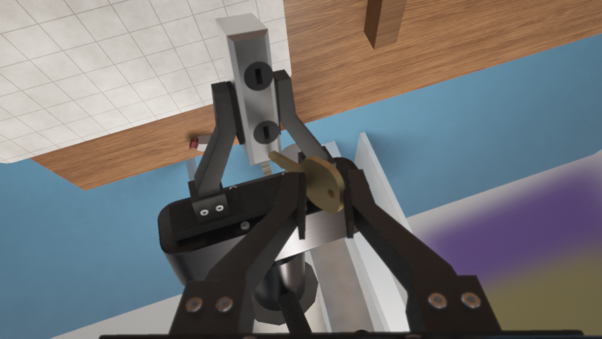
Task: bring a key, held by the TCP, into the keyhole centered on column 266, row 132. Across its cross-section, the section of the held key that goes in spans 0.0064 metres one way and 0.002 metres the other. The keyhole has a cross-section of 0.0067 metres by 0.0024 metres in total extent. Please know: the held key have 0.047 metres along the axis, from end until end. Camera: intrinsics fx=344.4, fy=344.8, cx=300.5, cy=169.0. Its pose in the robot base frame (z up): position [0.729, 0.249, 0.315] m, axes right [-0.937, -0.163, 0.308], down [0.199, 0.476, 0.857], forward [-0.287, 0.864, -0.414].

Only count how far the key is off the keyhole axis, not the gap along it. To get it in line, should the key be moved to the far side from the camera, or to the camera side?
To the camera side, 11.5 mm.
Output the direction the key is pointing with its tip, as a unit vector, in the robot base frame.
[0.35, 0.50, -0.79]
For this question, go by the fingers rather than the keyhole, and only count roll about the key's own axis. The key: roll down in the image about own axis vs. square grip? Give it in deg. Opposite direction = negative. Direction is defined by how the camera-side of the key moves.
1
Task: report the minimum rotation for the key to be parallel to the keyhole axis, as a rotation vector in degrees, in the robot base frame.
[-7, 18, 9]
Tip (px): [269, 154]
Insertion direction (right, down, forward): [-0.35, -0.58, 0.74]
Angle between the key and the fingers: 43 deg
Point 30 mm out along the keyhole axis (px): [287, 171]
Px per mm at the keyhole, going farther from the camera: 1.8
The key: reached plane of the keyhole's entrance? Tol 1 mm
Yes
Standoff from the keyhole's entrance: 0.6 mm
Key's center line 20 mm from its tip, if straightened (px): [282, 180]
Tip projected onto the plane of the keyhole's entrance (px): [269, 154]
